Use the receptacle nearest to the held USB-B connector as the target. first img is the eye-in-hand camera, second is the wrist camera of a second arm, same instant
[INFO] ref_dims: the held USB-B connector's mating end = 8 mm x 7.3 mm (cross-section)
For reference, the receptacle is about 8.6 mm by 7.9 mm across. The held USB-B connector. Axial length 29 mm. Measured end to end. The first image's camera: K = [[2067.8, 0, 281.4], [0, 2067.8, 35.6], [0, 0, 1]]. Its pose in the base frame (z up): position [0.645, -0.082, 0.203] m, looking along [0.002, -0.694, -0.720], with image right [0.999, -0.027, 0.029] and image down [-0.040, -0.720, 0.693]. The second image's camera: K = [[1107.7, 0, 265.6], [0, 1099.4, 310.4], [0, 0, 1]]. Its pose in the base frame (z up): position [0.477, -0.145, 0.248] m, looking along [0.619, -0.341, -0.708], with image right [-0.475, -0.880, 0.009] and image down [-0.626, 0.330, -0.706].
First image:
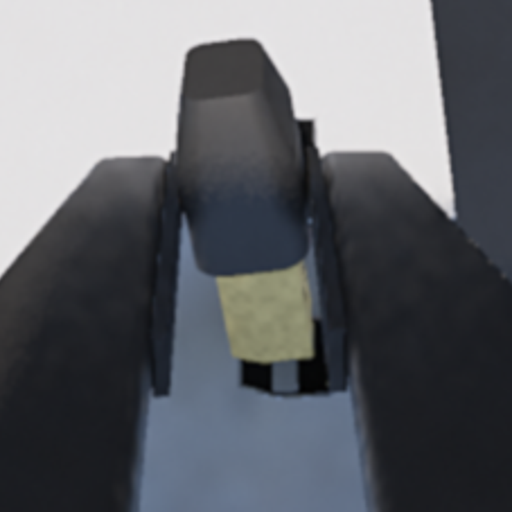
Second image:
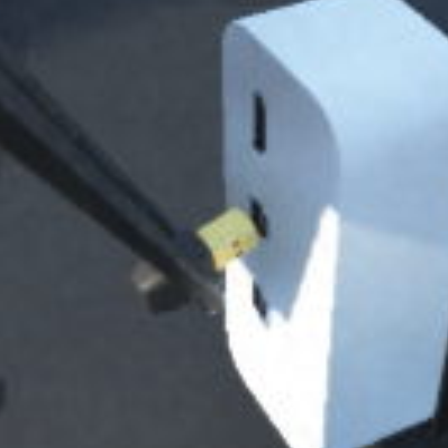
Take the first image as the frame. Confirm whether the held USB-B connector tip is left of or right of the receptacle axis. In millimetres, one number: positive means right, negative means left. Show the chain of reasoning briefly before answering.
Tip at (272, 334), receptacle at (284, 357)
Gap along the axis ≈ 3.0 mm
Pushed straight in, it lands at (273, 354)
Its miss has a component of 10.4 px left
Scale that way ≈ 10.85 px/mm
Offset = 10.4 / 10.85 = 1.0 mm
Answer: -1.0

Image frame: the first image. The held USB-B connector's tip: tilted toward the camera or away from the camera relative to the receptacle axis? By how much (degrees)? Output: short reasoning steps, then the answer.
If it were straight, the held USB-B connector would be seen about 38° from end-on
It's seen about 51° from end-on
Its back end leans 51 - 38 = 13° away from the camera, so its tip points toward the camera
Answer: 13° toward

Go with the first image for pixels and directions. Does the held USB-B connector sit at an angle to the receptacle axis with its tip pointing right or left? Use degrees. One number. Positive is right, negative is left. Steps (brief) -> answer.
Tip at (272, 334)
20 mm back along its center line: (239, 156)
If it were straight, that would be at (265, 187)
The difference has a component of 25.0 px left
At about 11.72 px/mm, that's 25.0 / 11.72 = 2.1 mm
Its back end leans asin(2.1 / 20) = 6° that way, so its tip points right
Answer: 6

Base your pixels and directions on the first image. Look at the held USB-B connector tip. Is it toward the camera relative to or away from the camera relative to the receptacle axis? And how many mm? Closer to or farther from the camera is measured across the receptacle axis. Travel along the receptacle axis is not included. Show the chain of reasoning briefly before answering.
The first image: tip at (272, 334), receptacle at (284, 357)
The second image: tip at (249, 226), receptacle at (259, 218)
Let g be the gap along the axis, d the offset away from the first image's camera, and s the offset to the right in the first image
s ≈ -1.0 mm
In the first image it looks 2.1 mm out along the axis: 0.61 g + 0.8 d = 2.1
In the second image it looks 2.6 mm out along the axis: 0.93 g + 0.25 d + 0.26 s = 2.6
Solving: g = 3.0 mm, d = 0.4 mm
Answer: 0.4 mm away
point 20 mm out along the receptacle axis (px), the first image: (278, 214)
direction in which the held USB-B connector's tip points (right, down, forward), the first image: [0.14, 0.84, 0.52]
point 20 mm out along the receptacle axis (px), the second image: (178, 246)
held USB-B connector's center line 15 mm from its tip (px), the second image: (194, 261)
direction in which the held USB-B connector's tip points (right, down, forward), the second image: [0.81, -0.54, 0.25]
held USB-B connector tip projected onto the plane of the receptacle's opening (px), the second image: (261, 222)

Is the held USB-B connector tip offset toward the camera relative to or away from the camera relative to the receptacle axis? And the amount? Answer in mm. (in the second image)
0.4 mm toward

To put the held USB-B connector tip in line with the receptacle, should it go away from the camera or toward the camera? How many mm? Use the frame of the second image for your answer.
0.4 mm away
